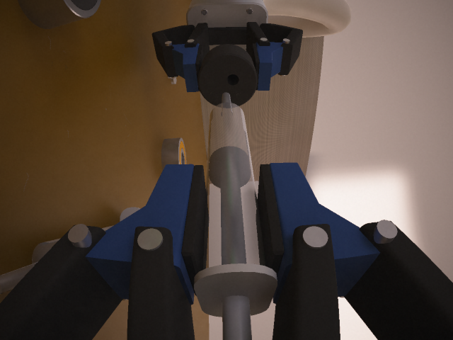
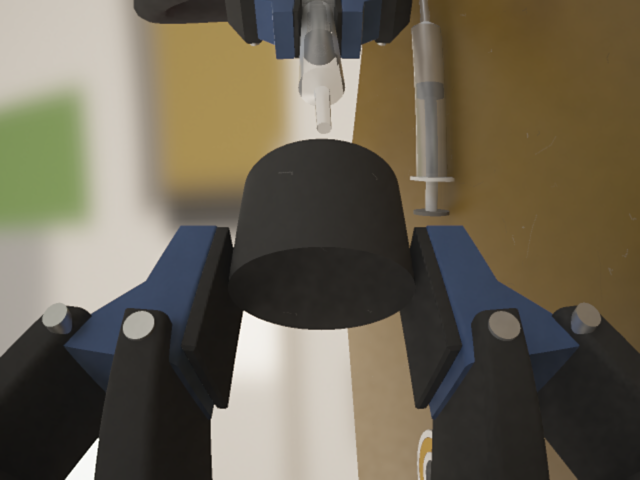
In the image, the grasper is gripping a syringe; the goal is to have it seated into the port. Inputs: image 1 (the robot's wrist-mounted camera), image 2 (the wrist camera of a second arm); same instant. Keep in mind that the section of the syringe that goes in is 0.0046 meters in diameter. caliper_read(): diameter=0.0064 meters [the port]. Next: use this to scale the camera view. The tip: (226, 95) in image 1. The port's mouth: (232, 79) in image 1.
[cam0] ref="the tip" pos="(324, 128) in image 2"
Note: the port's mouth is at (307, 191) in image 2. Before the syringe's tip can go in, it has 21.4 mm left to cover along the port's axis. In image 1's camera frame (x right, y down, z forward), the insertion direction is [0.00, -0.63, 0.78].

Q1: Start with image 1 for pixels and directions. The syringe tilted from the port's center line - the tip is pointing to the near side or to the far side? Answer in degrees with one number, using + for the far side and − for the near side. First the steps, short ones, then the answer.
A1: If it were straight, the syringe would be seen about 24° from end-on
It's seen about 25° from end-on
Its rear end leans 25 - 24 = 1° to the far side, so its tip points to the near side
=> -1
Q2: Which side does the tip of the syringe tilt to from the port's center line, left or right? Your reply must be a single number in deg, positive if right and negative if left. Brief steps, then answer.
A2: Tip at (226, 95)
50 mm back along its center line: (229, 166)
If it were straight, that would be at (224, 163)
The difference has a component of 4.6 px right
At about 3.29 px/mm, that's 4.6 / 3.29 = 1.4 mm
Its rear end leans asin(1.4 / 50) = 2° that way, so its tip points left
=> -2
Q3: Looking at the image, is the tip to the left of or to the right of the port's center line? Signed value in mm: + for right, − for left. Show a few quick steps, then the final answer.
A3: Tip at (226, 95), port at (232, 79)
Gap along the axis ≈ 21.4 mm
Pushed straight in, it lands at (226, 80)
Its miss has a component of 6.5 px left
Scale that way ≈ 1.86 px/mm
Offset = 6.5 / 1.86 = 3.5 mm
=> -3.5
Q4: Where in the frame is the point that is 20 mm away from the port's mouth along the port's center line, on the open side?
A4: (233, 94)
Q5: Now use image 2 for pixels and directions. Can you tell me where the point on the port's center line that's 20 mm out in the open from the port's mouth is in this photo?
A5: (309, 131)
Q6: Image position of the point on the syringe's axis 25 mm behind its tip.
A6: (321, 80)
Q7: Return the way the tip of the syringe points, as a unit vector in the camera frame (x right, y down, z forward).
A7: [0.03, 0.79, -0.61]
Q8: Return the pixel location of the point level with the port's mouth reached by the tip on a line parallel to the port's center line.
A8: (324, 191)
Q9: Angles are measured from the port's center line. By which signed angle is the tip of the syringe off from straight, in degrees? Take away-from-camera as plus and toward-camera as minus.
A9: -2°
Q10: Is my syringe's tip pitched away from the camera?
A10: No.
